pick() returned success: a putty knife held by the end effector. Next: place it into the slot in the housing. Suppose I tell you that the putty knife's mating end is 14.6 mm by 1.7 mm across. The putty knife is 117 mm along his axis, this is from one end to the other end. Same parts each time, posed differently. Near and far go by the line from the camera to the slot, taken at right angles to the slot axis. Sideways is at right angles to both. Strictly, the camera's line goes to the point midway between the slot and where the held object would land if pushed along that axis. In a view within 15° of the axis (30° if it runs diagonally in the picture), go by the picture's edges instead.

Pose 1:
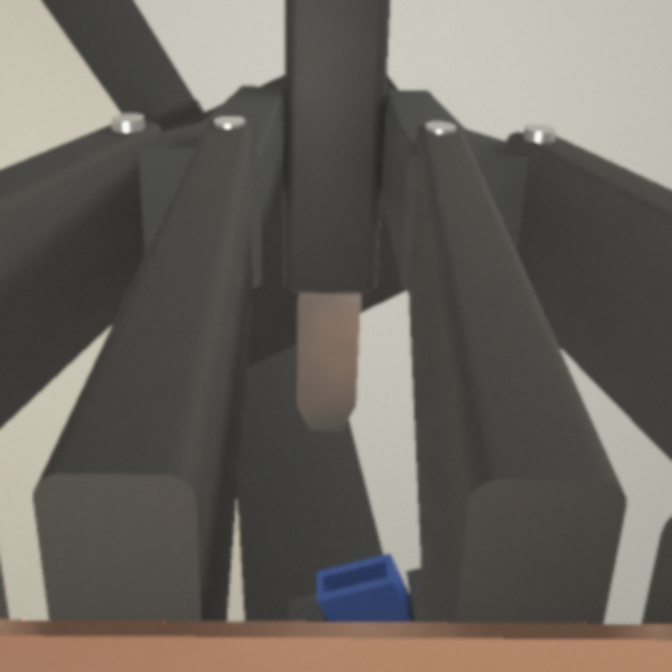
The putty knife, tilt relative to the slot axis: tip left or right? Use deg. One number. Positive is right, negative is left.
-21

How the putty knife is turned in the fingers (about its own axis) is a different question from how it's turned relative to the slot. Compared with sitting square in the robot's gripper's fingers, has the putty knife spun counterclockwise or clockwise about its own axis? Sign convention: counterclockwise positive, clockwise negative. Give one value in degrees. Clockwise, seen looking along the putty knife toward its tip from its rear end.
0
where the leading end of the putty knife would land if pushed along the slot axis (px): (364, 511)

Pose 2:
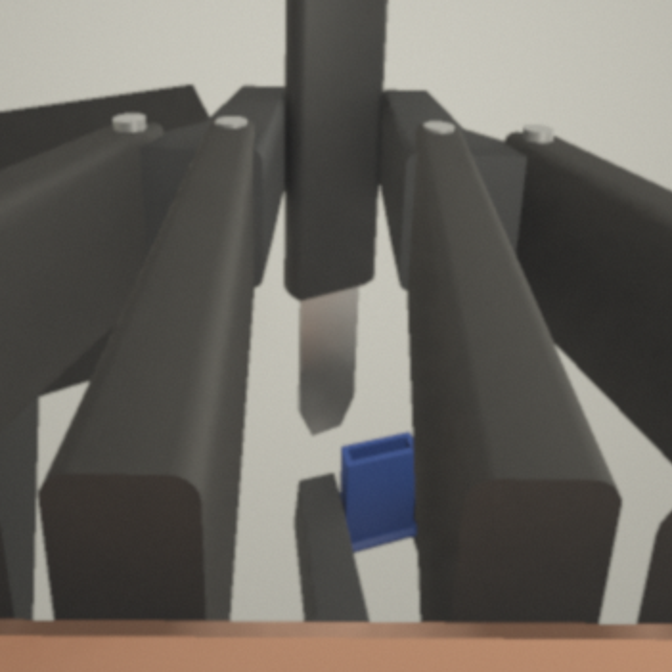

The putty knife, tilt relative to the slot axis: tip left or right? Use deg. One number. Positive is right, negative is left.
0

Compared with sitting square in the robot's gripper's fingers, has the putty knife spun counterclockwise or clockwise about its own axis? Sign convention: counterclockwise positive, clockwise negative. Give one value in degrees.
25
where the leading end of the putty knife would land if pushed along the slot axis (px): (325, 461)

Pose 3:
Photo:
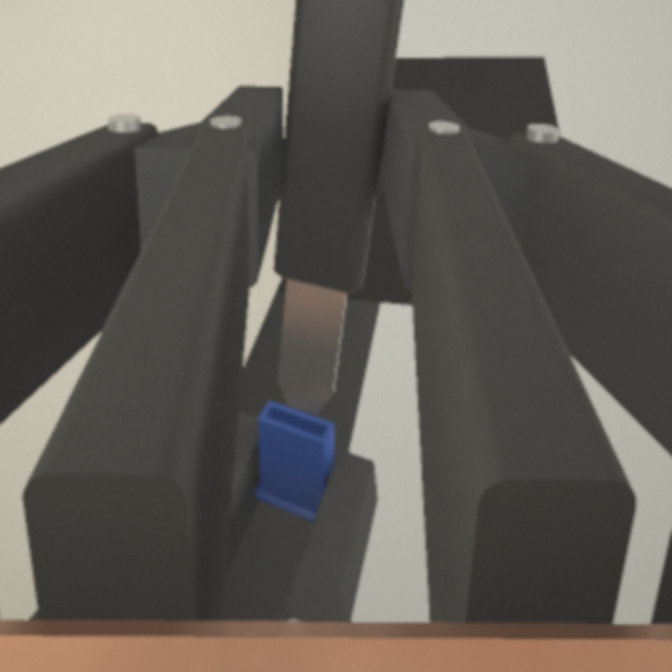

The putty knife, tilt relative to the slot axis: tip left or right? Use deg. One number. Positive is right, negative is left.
-5

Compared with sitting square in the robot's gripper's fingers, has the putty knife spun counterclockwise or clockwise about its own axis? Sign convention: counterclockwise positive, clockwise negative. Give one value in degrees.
-13
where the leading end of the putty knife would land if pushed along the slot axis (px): (303, 420)
